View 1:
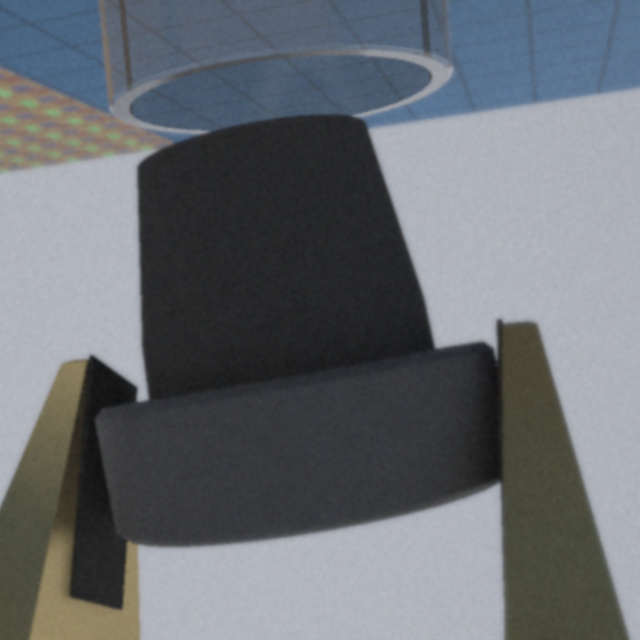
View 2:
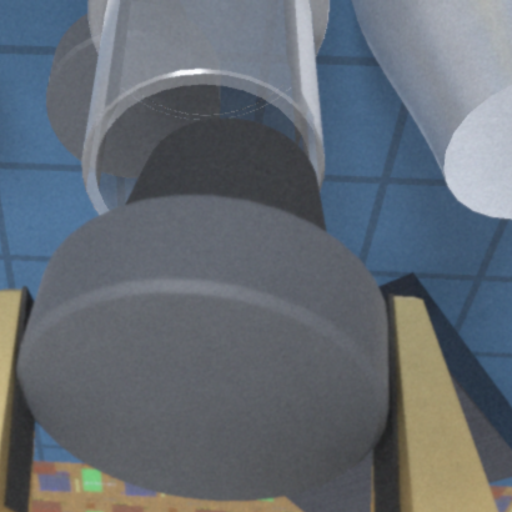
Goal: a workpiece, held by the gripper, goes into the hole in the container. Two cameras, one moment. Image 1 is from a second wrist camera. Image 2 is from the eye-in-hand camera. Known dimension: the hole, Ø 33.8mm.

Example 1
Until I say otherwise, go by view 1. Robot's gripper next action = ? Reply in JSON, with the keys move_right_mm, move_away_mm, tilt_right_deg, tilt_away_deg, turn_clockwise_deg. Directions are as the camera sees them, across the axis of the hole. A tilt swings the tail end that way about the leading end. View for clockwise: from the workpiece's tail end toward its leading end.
{"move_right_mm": 3.7, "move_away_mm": -2.6, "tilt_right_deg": -5, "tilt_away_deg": 2, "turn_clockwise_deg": 0}
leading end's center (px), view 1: (251, 150)
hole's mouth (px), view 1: (279, 98)
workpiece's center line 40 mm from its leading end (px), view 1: (310, 489)
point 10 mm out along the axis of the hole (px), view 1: (286, 188)
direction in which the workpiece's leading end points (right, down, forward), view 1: [-0.18, -0.98, -0.06]
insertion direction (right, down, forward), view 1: [-0.09, -0.99, -0.10]
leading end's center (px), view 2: (229, 191)
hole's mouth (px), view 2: (201, 176)
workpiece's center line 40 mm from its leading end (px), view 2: (197, 402)
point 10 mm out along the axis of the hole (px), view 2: (200, 220)
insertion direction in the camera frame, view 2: [0.07, -0.79, 0.60]
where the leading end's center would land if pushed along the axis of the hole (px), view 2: (229, 169)
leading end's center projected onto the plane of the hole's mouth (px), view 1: (247, 106)
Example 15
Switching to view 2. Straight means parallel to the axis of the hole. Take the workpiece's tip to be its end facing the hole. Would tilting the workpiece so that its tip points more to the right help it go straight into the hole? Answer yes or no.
no
